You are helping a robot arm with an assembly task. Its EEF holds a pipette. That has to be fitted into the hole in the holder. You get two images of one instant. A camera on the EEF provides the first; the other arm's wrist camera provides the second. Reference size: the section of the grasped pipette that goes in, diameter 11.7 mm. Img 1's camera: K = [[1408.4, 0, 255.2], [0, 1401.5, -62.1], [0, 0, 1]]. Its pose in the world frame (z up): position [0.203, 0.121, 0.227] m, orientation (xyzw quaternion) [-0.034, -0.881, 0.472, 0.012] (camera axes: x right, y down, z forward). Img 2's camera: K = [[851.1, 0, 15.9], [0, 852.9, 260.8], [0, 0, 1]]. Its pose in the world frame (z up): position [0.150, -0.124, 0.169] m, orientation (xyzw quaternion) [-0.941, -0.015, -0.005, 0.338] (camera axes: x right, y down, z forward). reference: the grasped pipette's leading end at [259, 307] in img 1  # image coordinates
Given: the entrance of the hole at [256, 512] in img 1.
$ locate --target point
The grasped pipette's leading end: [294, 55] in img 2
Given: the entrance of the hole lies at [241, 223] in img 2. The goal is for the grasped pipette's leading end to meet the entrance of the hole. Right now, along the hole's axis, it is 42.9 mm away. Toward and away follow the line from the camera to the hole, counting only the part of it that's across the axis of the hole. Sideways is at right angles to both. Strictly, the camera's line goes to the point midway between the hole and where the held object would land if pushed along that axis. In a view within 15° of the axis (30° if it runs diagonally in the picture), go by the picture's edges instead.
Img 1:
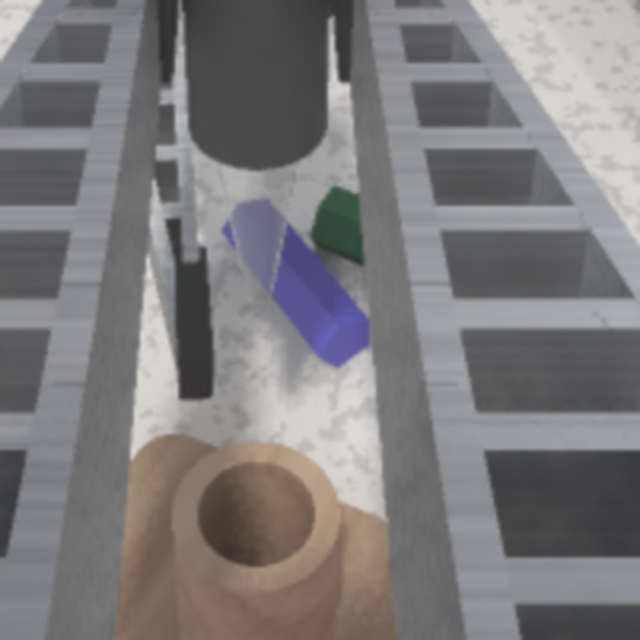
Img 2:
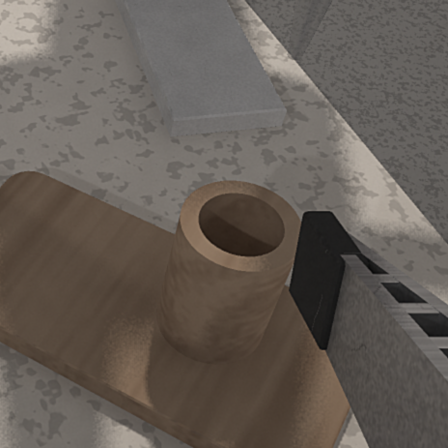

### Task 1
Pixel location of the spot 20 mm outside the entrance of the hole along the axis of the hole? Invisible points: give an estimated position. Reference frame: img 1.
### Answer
[254, 426]

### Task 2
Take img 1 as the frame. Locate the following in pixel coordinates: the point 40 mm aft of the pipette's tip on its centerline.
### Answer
[257, 73]

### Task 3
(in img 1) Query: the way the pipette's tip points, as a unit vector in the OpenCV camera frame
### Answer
[0.01, 0.83, 0.55]

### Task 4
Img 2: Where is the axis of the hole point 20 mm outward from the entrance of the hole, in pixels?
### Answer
[265, 152]

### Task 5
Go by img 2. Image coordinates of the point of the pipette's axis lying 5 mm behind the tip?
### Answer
[302, 30]

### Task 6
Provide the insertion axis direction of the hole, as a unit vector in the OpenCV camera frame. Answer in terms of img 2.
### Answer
[-0.02, 0.64, 0.77]

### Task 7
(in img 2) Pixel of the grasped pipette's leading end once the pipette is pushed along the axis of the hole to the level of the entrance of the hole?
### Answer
[237, 228]

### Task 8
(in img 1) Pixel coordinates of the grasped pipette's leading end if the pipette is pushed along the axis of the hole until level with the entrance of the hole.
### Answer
[262, 503]

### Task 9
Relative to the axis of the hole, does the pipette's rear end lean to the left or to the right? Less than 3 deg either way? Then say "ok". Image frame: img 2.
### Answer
ok

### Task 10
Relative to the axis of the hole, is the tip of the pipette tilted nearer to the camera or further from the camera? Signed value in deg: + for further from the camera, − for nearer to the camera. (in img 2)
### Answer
0

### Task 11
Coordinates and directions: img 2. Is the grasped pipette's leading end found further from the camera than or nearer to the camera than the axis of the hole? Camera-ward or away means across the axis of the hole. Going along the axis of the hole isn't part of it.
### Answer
Nearer

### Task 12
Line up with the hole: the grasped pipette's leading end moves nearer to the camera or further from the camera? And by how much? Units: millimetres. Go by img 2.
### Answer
Further, 2 mm
